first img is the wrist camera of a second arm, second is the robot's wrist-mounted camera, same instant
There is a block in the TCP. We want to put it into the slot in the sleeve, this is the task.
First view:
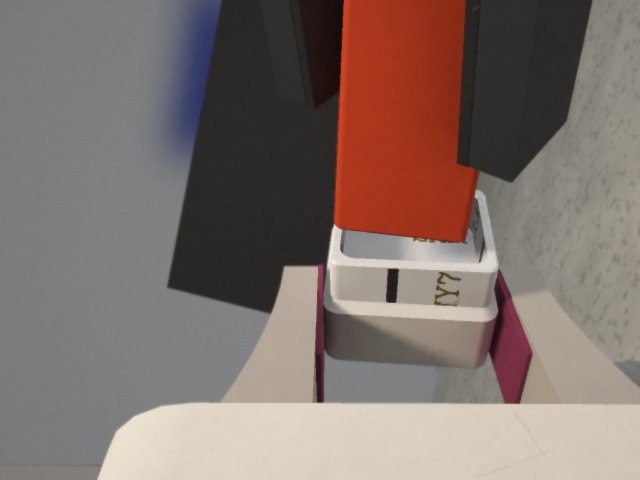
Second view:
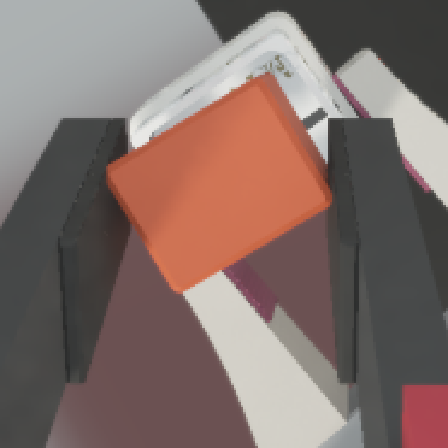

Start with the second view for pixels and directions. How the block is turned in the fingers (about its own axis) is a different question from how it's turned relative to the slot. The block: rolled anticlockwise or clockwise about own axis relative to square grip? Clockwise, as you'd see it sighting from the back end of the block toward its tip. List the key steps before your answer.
Across its tip, its midline runs from [209, 112] to [264, 203]
Square in the fingers, that would run from [237, 104] to [237, 210]
So it's rolled about 31° anticlockwise
Answer: Anticlockwise
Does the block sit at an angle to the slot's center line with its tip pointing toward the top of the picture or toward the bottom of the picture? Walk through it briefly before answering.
Tip at [237, 157]
30 mm back along its center line: [224, 177]
If it were straight, that would be at [228, 200]
The difference has a component of 23.4 px toward the top of the picture
At about 7.72 px/mm, that's 23.4 / 7.72 = 3.0 mm
Its back end leans asin(3.0 / 30) = 6° that way, so its tip points toward the bottom of the picture
Answer: Down
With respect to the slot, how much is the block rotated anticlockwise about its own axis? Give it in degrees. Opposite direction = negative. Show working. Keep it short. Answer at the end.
Across its tip, its midline runs from [209, 112] to [264, 203]
Matched to the slot, that would run from [206, 114] to [267, 201]
So it's rolled about 4° clockwise
Answer: -4
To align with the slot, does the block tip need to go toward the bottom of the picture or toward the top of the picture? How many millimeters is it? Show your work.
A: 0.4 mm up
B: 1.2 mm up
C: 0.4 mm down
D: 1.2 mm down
Tip at [237, 157], slot at [248, 147]
Gap along the axis ≈ 2.6 mm
Pushed straight in, it lands at [237, 154]
Its miss has a component of 7.9 px toward the bottom of the picture
Scale that way ≈ 6.5 px/mm
Offset = 7.9 / 6.5 = 1.2 mm
Answer: B
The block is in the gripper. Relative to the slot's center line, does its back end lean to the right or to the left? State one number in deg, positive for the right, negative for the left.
-1
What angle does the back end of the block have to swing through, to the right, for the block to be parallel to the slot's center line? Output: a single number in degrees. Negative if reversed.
1
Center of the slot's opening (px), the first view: [411, 223]
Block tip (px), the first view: [401, 211]
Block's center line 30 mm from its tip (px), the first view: [421, 43]
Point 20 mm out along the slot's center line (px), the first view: [420, 125]
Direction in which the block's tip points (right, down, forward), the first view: [-0.01, 0.83, 0.56]
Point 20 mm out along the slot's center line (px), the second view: [244, 172]
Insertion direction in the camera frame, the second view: [0.00, -0.19, 0.98]
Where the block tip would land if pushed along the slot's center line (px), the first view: [400, 223]
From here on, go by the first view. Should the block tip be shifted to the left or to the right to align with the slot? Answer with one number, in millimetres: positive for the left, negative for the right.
-2.0
